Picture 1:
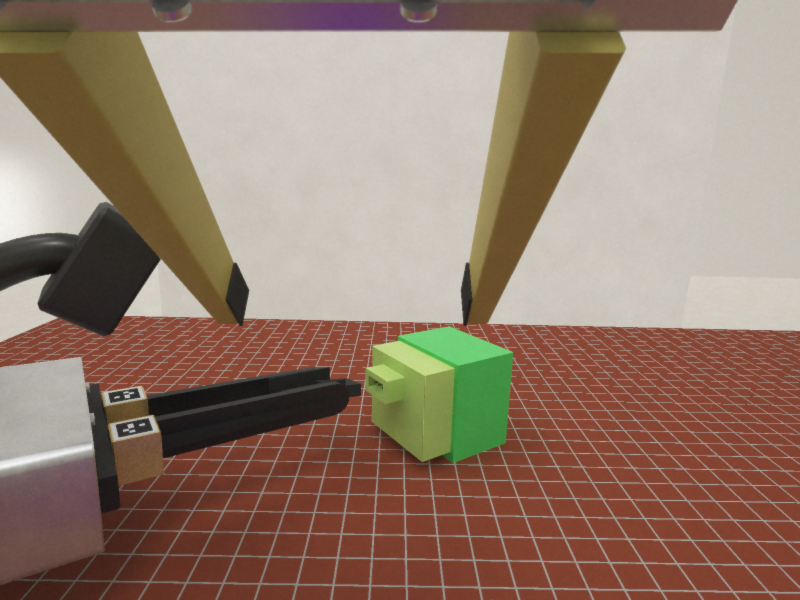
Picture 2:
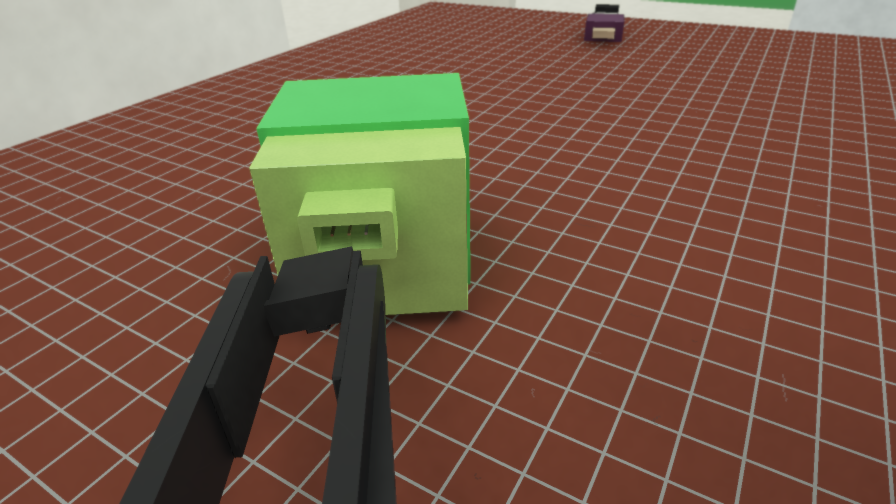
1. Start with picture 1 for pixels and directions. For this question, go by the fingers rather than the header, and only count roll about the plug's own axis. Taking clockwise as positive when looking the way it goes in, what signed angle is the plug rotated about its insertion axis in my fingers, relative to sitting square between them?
-8°
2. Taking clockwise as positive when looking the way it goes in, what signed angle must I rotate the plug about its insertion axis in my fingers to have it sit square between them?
8°
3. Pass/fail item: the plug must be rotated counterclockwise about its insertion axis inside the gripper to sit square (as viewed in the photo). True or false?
False
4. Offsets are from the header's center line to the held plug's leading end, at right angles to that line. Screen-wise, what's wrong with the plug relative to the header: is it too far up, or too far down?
It's too far up on the screen.
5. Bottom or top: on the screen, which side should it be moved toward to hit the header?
bottom
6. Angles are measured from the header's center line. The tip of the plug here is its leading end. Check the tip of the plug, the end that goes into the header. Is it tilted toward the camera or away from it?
Away from it
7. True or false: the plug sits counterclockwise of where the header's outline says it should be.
True.
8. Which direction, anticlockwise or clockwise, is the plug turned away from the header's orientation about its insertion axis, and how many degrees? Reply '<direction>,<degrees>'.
anticlockwise,8
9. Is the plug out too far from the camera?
Yes
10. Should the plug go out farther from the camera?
No
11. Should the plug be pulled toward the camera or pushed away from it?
pulled
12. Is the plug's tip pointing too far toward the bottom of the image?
Yes
